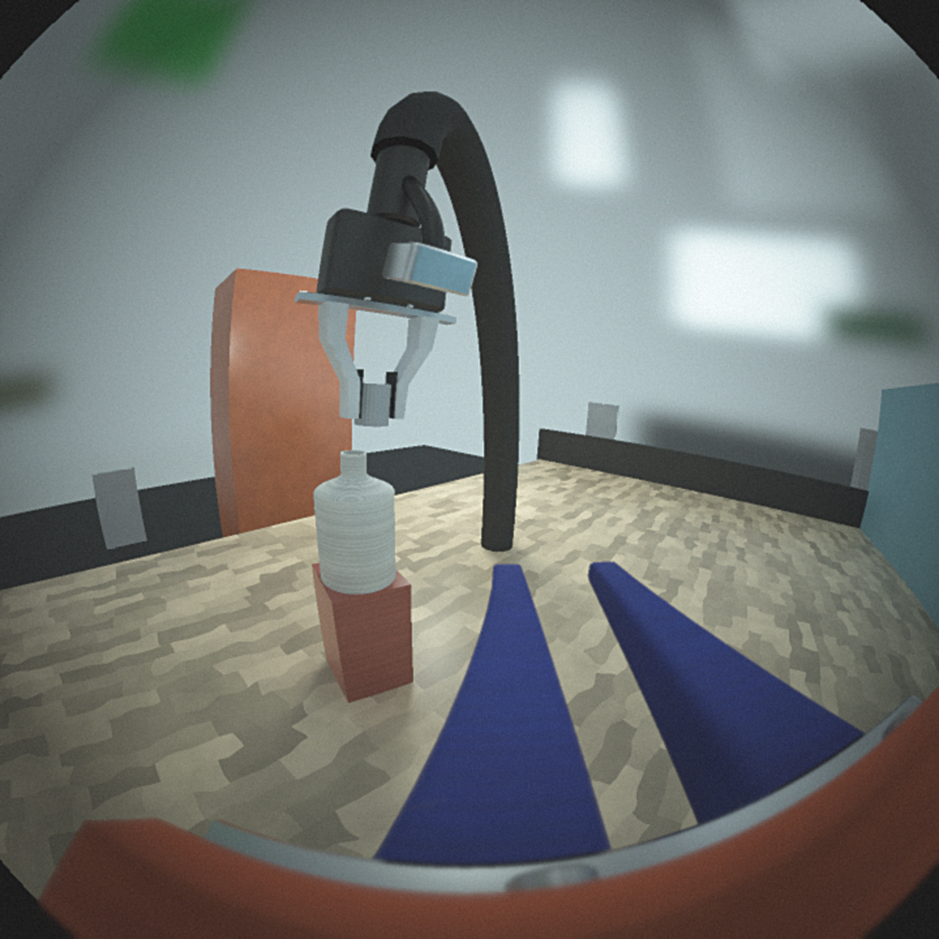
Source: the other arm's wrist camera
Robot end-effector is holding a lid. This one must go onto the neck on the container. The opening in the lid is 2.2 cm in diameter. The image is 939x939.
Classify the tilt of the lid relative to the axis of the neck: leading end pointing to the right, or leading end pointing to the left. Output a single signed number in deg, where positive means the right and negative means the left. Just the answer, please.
-2

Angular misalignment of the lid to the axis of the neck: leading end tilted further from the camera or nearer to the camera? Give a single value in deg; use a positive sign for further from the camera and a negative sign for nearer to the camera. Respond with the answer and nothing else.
-1

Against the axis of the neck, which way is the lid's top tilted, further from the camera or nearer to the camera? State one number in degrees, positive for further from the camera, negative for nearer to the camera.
+1

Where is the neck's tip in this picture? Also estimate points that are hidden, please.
(353, 452)

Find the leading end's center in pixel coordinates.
(371, 424)

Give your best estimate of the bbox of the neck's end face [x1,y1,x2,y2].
[340, 450, 366, 455]

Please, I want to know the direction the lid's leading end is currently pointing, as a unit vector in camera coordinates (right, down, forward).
[-0.09, 0.97, 0.21]

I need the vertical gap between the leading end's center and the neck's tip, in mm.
21.2

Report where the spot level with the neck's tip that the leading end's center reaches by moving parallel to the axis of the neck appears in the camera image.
(371, 452)

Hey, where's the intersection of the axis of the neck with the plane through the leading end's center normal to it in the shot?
(353, 424)
